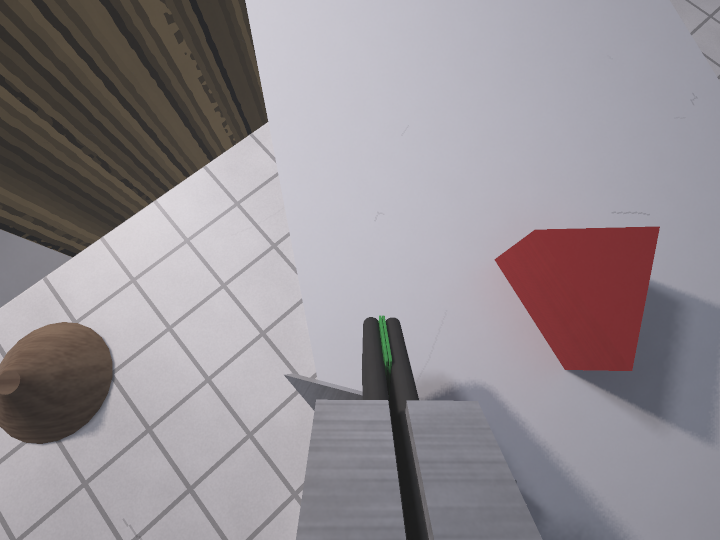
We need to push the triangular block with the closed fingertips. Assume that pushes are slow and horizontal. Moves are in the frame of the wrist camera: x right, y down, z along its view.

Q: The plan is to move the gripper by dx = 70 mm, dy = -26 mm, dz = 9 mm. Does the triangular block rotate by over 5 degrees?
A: Yes.

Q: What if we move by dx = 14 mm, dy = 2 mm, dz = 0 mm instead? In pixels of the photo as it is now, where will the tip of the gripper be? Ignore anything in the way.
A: (422, 351)

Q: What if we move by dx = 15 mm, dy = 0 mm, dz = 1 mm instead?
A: (424, 344)

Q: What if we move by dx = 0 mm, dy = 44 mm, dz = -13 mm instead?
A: (382, 501)
